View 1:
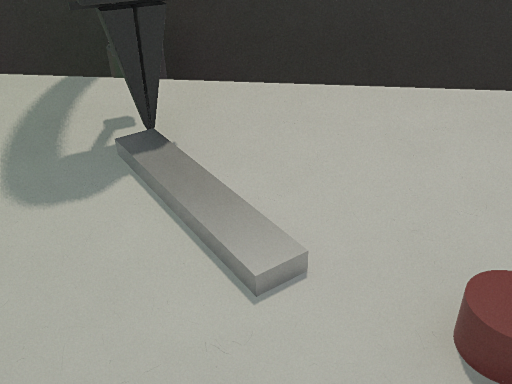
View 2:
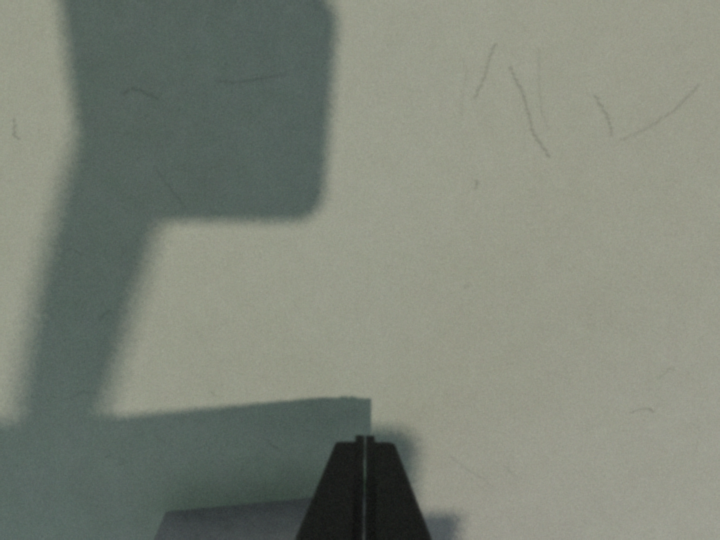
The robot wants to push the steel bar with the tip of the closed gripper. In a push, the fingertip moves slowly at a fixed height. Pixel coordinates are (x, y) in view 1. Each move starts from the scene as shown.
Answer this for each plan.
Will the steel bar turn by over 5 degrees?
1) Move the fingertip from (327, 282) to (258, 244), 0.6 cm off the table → No.
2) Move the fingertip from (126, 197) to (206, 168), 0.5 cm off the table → Yes.
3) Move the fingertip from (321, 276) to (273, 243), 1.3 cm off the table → No.
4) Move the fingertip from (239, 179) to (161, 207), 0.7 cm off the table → Yes.
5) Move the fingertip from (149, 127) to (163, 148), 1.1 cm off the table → No.
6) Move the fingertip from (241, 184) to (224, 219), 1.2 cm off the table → Yes.
